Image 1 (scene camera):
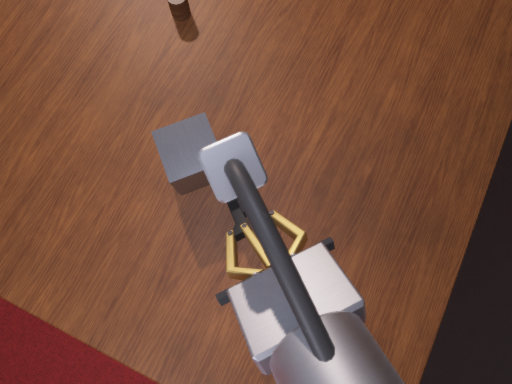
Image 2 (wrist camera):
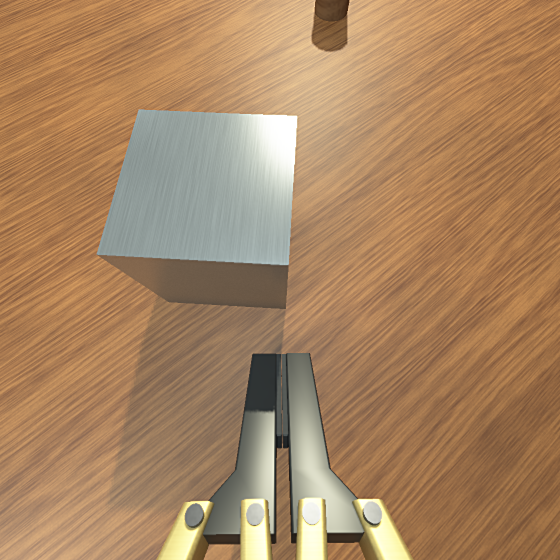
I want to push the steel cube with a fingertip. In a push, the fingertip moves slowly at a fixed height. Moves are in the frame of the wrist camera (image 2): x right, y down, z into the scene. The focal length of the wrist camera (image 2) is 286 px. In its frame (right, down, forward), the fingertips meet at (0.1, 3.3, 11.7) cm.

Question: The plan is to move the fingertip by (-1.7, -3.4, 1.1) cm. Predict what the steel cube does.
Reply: It slides along with almost no turn.
